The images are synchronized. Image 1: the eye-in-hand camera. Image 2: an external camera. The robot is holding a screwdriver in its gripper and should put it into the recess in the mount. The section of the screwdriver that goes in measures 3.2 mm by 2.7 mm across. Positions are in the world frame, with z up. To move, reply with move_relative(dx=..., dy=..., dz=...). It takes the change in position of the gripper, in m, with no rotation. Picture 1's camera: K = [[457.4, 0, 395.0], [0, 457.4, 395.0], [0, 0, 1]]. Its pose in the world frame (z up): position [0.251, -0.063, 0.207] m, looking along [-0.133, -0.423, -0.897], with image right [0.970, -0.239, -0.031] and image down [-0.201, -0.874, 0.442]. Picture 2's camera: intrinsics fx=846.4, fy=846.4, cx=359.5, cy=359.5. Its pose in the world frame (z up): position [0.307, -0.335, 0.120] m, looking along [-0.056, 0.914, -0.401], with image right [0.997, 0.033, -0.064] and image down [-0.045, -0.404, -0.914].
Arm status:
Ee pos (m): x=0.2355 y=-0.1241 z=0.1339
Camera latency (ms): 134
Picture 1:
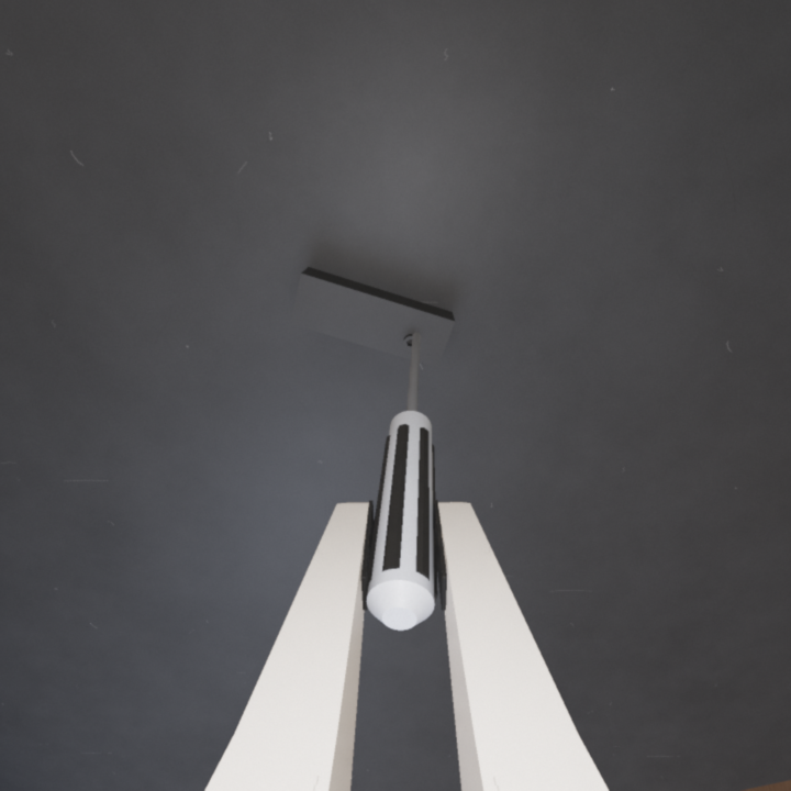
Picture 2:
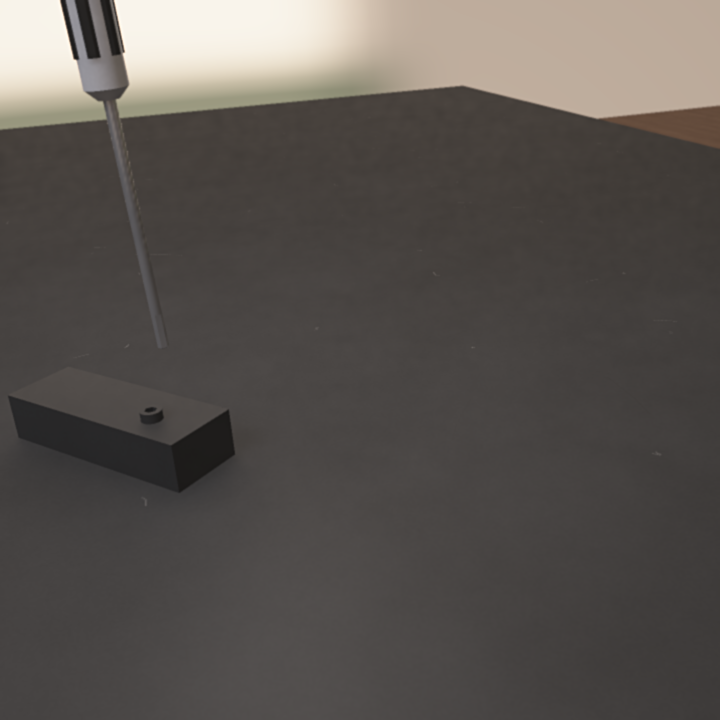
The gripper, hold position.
move_relative(dx=0.0000, dy=0.0000, dz=0.0000)
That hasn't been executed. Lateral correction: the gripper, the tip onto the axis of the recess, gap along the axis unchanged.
move_relative(dx=-0.0042, dy=-0.0078, dz=0.0000)
